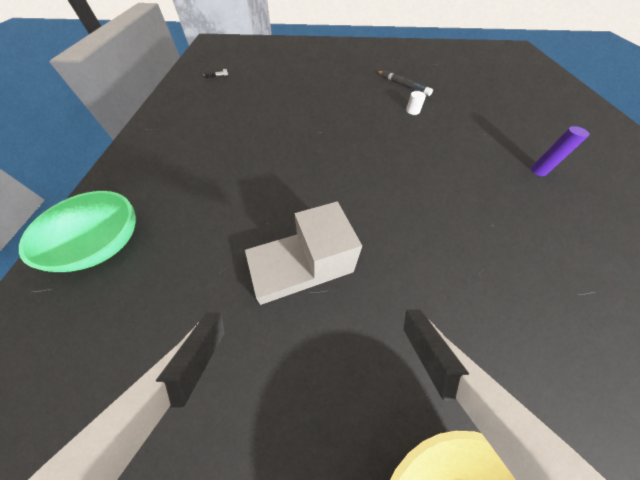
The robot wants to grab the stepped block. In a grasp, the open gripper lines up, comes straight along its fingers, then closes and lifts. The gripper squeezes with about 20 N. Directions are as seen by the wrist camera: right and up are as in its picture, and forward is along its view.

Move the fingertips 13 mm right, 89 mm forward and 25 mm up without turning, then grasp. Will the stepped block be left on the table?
No

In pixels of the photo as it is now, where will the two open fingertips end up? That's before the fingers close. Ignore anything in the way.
(282, 255) and (381, 254)

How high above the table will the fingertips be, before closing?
37 mm

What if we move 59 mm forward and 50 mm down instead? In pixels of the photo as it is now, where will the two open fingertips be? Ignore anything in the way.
(257, 363) and (374, 360)

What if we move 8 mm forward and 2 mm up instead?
(230, 312) and (398, 310)
